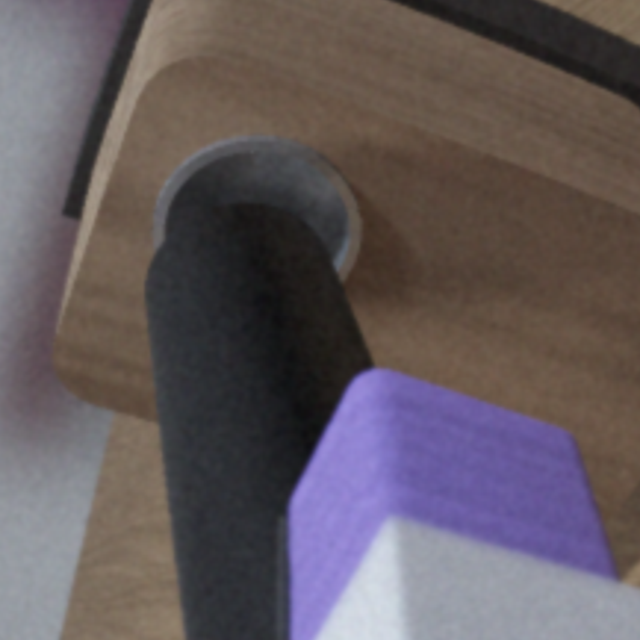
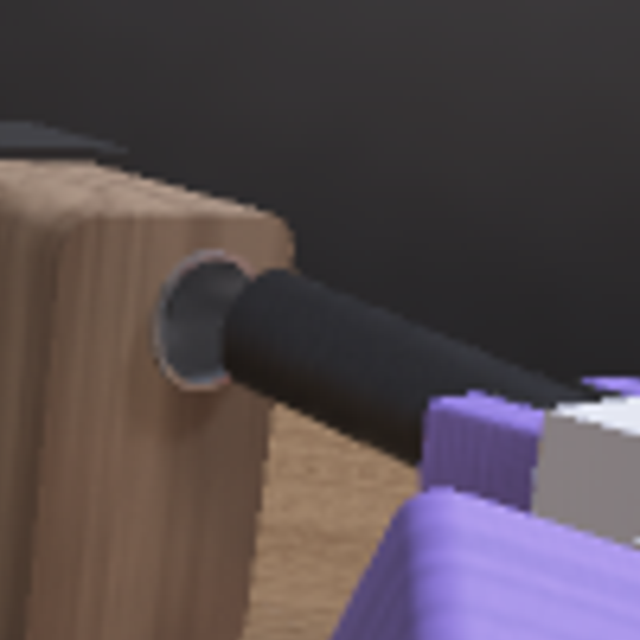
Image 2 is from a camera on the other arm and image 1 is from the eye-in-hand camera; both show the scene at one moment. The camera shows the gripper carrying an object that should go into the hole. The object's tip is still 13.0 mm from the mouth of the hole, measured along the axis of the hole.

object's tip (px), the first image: (240, 289)
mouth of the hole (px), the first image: (256, 235)
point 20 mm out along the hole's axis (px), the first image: (260, 332)
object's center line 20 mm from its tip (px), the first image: (267, 397)
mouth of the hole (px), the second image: (210, 322)
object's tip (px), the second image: (264, 328)
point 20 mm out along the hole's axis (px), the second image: (291, 350)
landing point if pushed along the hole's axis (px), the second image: (212, 310)
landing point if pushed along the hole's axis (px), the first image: (239, 229)
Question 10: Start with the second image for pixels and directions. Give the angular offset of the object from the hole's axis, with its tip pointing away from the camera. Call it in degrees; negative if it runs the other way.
-6
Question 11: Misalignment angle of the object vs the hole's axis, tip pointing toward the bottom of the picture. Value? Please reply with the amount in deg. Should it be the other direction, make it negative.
-4
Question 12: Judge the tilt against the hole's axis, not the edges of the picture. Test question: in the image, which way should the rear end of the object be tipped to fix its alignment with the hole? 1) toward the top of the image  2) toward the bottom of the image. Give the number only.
1
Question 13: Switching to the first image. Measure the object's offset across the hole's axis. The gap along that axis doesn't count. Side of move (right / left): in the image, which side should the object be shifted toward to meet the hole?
Right
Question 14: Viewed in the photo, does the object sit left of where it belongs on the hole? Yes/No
Yes
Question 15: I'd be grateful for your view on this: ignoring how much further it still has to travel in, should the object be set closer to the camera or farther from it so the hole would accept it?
farther
